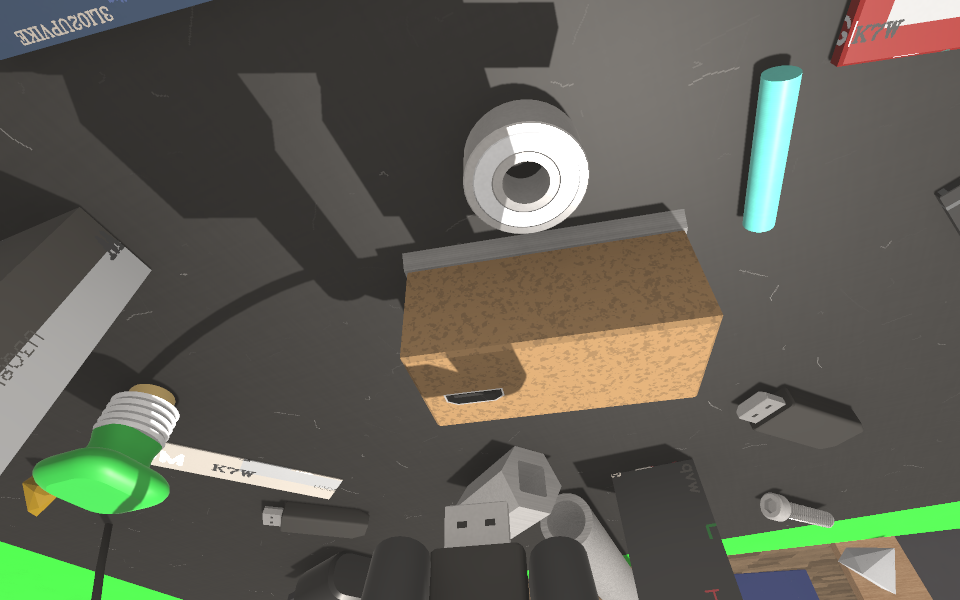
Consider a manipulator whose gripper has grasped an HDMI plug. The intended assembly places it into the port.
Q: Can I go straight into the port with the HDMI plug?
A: Yes. It's lined up and straight, so guide it straight in.
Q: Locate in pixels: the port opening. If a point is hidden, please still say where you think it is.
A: (474, 397)
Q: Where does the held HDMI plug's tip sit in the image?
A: (477, 506)
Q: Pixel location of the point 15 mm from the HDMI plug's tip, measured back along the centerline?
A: (479, 581)
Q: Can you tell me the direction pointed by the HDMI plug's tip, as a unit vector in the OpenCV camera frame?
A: [-0.03, -0.76, 0.65]
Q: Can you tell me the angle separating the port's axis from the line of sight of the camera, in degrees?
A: 61°
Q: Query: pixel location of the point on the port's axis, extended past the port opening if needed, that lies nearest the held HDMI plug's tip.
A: (478, 506)
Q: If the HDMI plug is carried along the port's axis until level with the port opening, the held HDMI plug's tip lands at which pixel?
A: (474, 397)
